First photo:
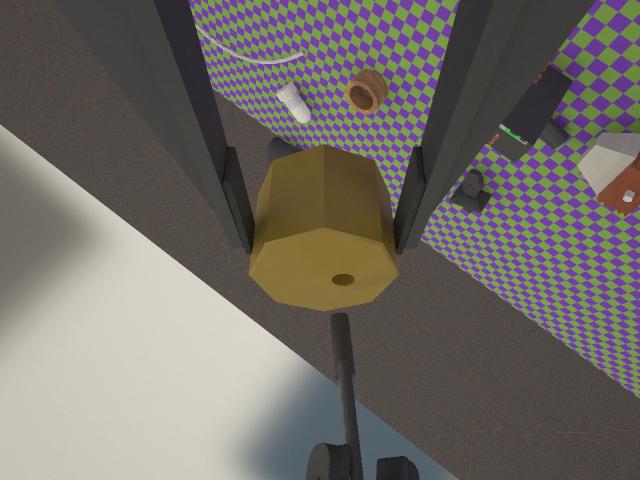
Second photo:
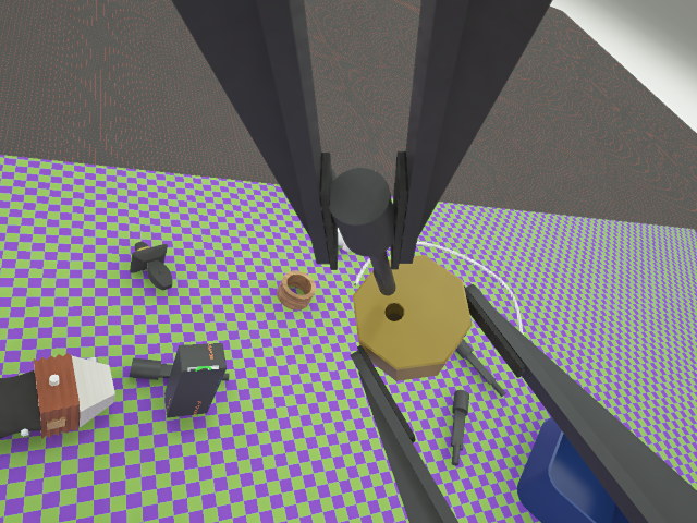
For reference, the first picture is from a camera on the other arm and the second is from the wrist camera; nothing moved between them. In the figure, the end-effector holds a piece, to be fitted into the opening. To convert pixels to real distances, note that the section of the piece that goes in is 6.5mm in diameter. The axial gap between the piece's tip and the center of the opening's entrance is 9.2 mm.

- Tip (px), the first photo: (338, 316)
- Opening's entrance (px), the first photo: (343, 280)
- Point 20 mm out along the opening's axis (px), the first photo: (344, 338)
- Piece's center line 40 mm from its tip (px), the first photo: (352, 450)
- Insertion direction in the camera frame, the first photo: [0.00, -0.80, 0.60]
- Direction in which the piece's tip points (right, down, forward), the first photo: [-0.08, -0.81, 0.58]
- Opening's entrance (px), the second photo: (394, 311)
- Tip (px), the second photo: (387, 287)
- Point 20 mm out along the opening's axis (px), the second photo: (394, 297)
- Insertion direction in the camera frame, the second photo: [0.07, 0.35, 0.93]
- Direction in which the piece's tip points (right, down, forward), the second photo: [0.16, 0.34, 0.93]
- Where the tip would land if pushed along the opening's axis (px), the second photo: (387, 294)
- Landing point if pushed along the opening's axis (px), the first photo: (338, 292)

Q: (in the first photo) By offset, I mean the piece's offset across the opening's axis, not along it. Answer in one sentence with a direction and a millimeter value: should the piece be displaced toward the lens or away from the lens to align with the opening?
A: It should be displaced 7.2 mm toward the lens.

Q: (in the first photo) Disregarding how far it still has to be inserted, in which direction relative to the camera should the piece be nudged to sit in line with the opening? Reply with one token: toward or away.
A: toward

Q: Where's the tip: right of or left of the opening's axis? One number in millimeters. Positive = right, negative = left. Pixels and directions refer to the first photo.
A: -1.7

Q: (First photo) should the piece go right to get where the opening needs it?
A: yes

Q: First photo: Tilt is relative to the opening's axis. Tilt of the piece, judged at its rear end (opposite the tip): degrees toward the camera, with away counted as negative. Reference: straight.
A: -2°

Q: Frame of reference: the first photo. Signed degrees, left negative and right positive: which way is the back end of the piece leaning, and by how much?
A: +4°

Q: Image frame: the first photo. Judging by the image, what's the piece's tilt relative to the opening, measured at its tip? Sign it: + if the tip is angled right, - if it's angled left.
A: -4°

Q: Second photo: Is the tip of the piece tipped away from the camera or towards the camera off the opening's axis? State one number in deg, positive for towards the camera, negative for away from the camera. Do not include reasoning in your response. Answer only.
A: -1
